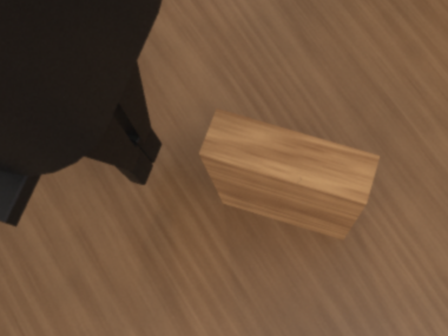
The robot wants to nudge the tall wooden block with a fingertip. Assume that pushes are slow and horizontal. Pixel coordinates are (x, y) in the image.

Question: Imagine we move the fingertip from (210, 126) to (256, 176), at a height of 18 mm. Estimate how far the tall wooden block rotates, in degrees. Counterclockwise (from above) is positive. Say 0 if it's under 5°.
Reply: 11
